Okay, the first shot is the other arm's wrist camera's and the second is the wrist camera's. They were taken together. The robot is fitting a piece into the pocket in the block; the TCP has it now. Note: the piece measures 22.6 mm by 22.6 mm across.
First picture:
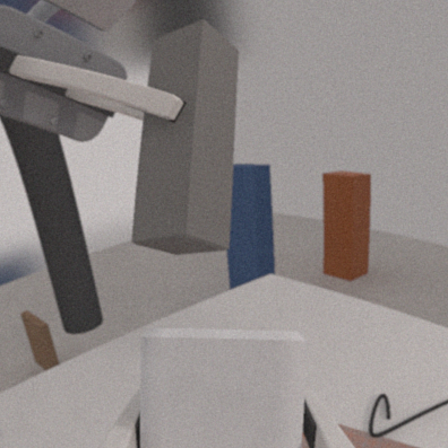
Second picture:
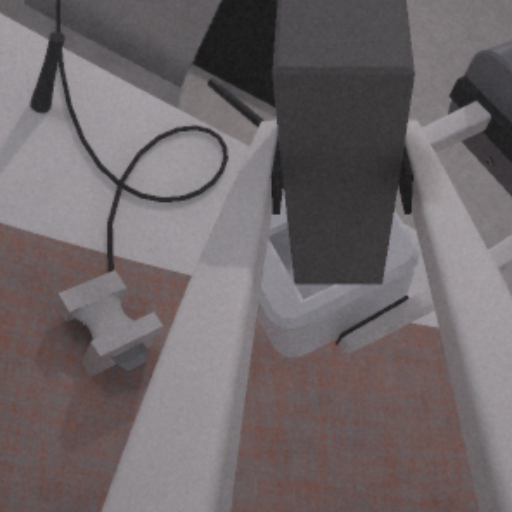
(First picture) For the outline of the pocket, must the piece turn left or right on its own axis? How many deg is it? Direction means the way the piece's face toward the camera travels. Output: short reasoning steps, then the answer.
Across its tip, its midline runs from (156, 249) to (206, 244)
Matched to the pocket, that would run from (149, 247) to (212, 247)
So it's rolled about 29° left
Final answer: 29 degrees right

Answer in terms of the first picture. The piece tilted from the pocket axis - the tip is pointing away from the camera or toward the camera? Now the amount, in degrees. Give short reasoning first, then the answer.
Tip at (180, 247)
50 mm back along its center line: (190, 112)
If it were straight, that would be at (186, 112)
The difference has a component of 0.3 px away from the camera
At about 1.31 px/mm, that's 0.3 / 1.31 = 0.2 mm
Its rear end leans asin(0.2 / 50) = 0° that way
Final answer: 0 degrees

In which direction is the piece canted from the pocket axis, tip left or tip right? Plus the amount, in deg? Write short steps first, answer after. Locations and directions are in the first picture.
Tip at (180, 247)
50 mm back along its center line: (190, 112)
If it were straight, that would be at (186, 112)
The difference has a component of 3.9 px right
At about 2.89 px/mm, that's 3.9 / 2.89 = 1.3 mm
Its rear end leans asin(1.3 / 50) = 1° that way, so its tip points left
Final answer: 1 degree left

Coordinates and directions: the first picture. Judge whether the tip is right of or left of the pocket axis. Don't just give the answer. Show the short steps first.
Tip at (180, 247), pocket at (218, 330)
Gap along the axis ≈ 27.2 mm
Pushed straight in, it lands at (178, 329)
Its miss has a component of 40.5 px left
Scale that way ≈ 3.15 px/mm
Offset = 40.5 / 3.15 = 12.9 mm
Final answer: Left

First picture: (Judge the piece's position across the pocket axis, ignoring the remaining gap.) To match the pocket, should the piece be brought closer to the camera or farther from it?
Closer

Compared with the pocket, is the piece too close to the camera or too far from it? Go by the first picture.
Too far
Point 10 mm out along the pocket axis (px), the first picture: (219, 299)
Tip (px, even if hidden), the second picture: (338, 247)
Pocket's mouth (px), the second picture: (319, 249)
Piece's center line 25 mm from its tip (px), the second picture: (339, 199)
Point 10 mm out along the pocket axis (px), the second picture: (319, 234)
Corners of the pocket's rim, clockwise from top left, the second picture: (267, 234), (334, 203), (372, 263), (303, 298)
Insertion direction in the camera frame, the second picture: [-0.04, 0.60, 0.80]
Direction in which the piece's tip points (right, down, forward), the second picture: [-0.02, 0.62, 0.79]
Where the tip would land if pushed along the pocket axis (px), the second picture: (335, 286)

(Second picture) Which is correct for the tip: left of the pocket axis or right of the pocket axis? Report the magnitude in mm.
5.2 mm right

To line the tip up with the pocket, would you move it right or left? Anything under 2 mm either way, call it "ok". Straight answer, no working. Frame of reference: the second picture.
Left
